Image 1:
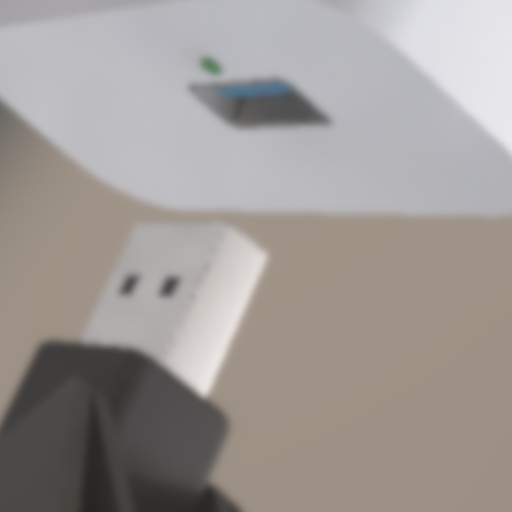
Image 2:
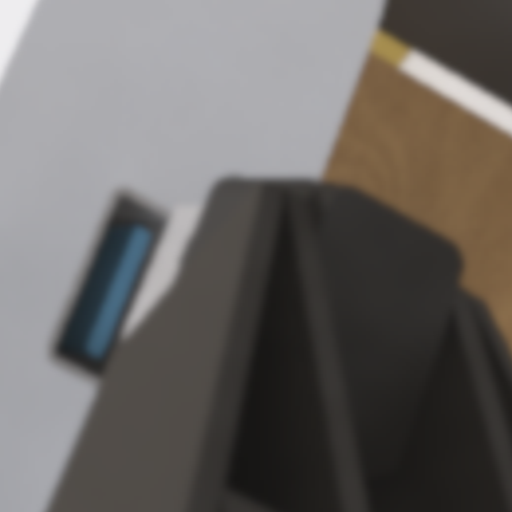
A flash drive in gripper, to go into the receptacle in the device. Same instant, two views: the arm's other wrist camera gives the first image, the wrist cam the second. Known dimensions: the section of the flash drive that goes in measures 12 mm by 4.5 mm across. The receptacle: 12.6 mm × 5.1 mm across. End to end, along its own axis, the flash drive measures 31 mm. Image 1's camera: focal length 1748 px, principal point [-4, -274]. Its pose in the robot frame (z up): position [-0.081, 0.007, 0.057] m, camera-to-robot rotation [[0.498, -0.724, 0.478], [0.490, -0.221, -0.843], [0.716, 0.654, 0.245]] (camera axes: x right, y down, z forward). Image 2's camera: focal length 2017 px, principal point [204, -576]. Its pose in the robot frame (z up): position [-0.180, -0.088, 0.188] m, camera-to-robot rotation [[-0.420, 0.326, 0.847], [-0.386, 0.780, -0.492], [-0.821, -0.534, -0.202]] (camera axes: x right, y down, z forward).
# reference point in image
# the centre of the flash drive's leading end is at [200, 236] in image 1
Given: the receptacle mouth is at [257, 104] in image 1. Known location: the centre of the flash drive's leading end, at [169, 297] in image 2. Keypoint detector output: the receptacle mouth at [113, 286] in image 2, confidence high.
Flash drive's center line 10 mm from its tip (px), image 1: [146, 353]
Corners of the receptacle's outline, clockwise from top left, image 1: [191, 88], [285, 81], [328, 120], [232, 125]
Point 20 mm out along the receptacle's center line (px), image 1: [145, 321]
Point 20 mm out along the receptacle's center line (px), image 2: [225, 296]
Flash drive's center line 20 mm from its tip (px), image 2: [287, 316]
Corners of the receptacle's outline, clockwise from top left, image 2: [119, 191], [173, 221], [107, 383], [50, 354]
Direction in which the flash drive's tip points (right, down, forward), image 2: [-0.39, 0.32, 0.87]
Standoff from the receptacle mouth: 1.2 cm
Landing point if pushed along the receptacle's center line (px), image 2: [104, 291]
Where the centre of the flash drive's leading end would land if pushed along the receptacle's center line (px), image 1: [266, 107]
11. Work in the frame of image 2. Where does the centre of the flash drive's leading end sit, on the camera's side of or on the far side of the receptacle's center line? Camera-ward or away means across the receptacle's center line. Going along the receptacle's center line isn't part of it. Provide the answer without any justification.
Camera's side
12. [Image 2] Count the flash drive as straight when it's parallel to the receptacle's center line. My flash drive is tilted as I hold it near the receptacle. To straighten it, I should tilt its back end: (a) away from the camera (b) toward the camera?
a
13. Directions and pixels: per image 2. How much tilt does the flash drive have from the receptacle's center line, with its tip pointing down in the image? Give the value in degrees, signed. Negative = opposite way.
-1
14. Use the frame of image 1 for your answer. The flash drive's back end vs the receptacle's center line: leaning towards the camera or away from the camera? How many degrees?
1 deg towards
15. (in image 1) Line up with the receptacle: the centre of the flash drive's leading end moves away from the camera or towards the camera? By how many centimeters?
0.0 cm
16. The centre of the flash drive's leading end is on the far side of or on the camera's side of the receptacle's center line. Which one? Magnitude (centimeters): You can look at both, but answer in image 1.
0.0 cm
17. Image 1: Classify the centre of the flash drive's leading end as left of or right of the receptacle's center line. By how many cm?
0.1 cm right
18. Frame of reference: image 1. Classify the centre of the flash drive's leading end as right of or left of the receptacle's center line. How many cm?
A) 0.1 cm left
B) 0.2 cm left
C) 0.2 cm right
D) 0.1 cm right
D
